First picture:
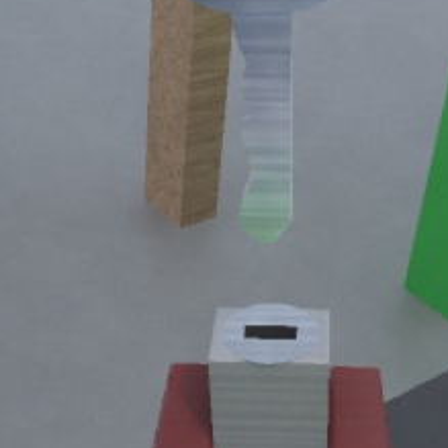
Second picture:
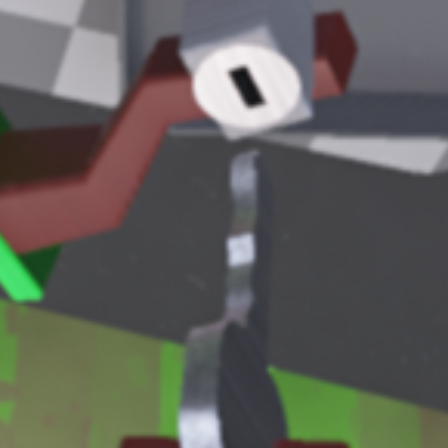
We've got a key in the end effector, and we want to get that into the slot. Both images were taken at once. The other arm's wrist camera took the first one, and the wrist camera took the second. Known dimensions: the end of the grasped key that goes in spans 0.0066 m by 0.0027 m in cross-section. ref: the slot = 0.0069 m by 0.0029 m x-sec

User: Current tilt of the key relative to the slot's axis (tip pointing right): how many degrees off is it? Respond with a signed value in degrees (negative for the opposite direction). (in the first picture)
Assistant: 0
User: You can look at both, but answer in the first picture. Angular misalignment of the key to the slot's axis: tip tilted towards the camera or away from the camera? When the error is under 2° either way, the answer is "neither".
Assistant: neither
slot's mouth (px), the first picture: (270, 332)
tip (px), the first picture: (265, 236)
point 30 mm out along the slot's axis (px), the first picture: (266, 121)
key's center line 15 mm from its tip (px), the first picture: (263, 126)
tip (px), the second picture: (253, 158)
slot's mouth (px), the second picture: (246, 87)
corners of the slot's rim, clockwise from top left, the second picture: (224, 69), (247, 63), (268, 104), (246, 110)
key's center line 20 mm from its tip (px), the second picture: (246, 289)
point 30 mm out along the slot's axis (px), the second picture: (236, 270)
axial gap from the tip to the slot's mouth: 13.6 mm
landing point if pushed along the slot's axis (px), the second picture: (257, 80)
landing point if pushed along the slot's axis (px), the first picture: (267, 325)
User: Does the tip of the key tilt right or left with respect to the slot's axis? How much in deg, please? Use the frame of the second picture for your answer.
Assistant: 0°
